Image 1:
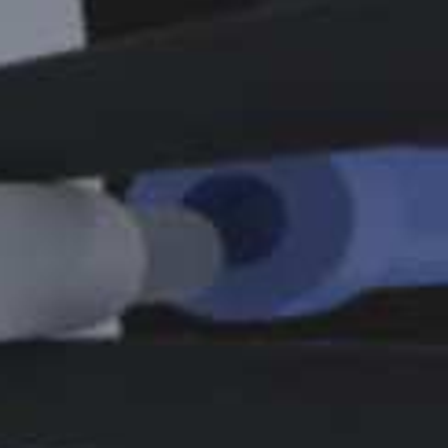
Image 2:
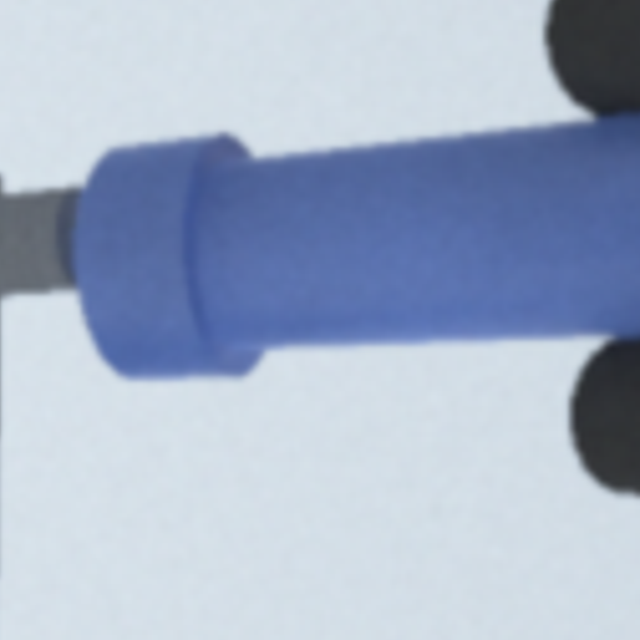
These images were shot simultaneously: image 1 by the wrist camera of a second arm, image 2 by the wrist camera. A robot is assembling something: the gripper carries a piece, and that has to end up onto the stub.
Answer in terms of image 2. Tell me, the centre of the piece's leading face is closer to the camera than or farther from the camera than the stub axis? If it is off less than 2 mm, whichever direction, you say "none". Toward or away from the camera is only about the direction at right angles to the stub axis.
closer

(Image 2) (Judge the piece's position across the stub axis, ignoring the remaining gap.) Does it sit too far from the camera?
No.

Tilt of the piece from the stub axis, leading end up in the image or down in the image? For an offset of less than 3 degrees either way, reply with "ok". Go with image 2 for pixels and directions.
ok

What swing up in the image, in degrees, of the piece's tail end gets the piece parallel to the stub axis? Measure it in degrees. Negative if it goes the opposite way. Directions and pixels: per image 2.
0

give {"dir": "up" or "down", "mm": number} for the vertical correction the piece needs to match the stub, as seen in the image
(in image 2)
{"dir": "up", "mm": 2.5}

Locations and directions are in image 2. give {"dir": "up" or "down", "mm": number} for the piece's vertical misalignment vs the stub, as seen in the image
{"dir": "down", "mm": 2.5}

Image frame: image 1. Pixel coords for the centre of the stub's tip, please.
(169, 254)

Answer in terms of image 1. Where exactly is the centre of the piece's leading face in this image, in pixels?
(228, 220)

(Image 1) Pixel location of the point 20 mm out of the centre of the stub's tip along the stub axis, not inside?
(277, 249)

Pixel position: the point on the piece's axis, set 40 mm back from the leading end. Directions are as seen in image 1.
(424, 216)

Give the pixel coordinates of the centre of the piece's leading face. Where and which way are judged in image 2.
(126, 263)

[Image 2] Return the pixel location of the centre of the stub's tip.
(80, 238)

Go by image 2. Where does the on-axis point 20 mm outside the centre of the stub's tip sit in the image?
(311, 217)

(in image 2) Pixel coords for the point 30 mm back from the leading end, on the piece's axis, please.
(518, 234)

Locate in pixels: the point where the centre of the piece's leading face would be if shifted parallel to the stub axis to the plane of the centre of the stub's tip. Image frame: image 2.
(66, 268)

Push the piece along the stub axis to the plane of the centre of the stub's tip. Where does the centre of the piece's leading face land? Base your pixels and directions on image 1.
(197, 221)

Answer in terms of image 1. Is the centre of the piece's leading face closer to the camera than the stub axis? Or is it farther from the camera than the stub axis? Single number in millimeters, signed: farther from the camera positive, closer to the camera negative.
-2.5
